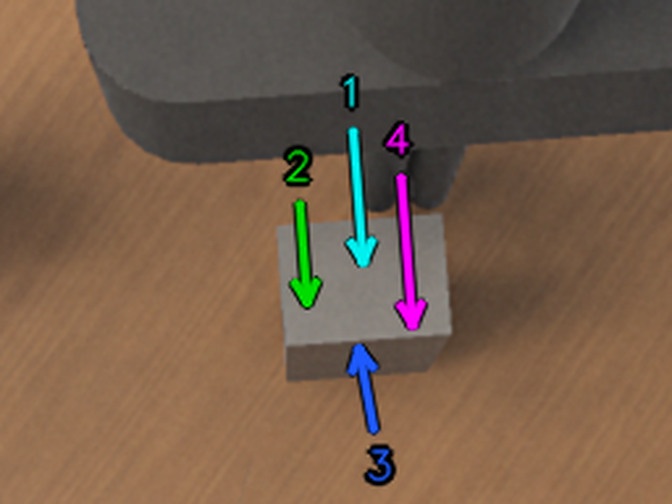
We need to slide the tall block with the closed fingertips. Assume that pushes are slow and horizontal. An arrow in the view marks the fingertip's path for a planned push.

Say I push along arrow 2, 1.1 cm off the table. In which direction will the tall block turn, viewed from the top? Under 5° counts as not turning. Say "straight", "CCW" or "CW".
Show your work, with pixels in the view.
The push goes from (299, 203) to (307, 303).
In the view, it goes mostly down.
The center of mass is at (358, 304). Projected to the push's height, it's at (354, 320).
The push's line passes left of the center of mass.
Pushing down, left of the center of mass, turns it counterclockwise.
Answer: CCW
